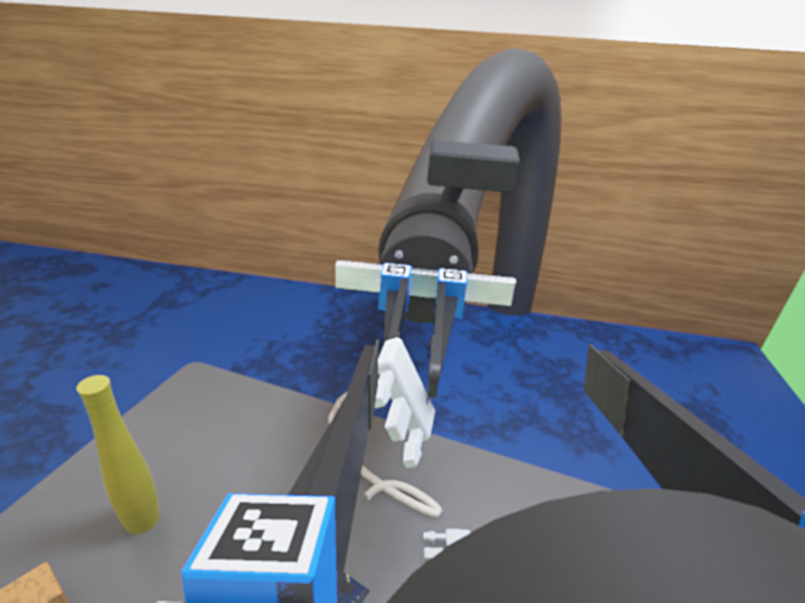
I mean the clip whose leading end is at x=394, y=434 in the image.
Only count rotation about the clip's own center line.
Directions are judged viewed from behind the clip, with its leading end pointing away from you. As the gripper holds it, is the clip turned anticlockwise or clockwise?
Clockwise
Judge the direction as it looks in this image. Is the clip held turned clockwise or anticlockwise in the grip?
Anticlockwise
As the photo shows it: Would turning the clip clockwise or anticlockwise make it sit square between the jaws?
Clockwise
